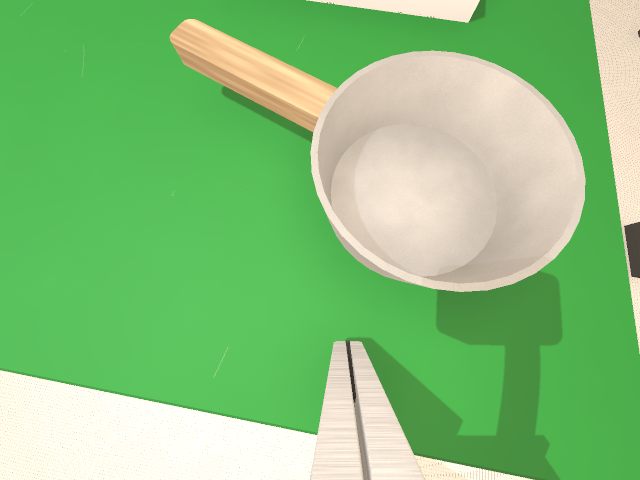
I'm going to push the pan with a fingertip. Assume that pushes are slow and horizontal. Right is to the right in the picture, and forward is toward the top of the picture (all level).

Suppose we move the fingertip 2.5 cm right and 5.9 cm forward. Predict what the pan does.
It slides along with almost no turn.

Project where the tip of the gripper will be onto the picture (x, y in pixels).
[387, 238]

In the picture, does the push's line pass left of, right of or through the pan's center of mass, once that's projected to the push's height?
Through it
